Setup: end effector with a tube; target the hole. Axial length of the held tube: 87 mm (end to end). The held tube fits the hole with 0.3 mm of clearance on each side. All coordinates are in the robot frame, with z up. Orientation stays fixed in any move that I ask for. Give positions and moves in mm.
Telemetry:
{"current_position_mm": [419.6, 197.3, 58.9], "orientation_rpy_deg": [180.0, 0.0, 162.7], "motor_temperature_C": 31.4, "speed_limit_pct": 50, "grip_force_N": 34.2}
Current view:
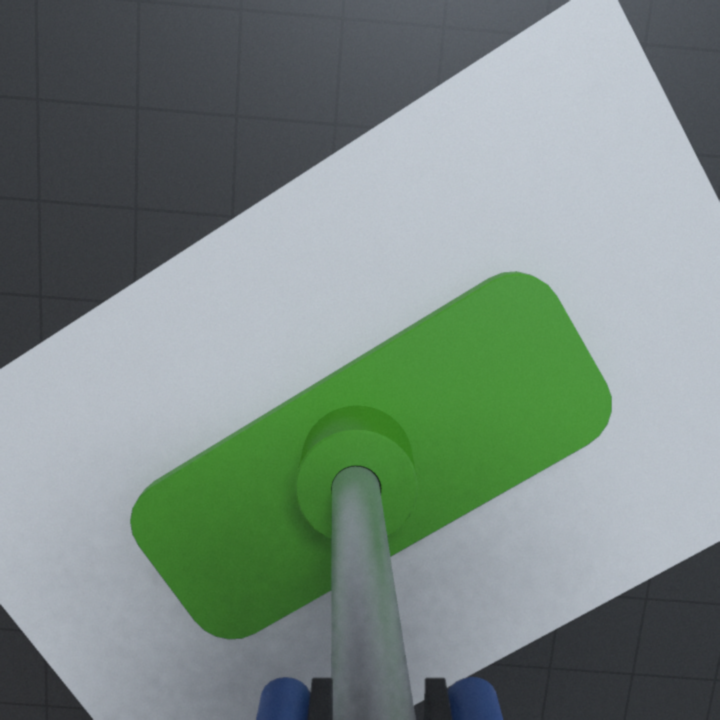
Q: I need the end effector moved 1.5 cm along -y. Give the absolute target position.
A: [419.6, 182.3, 58.9]
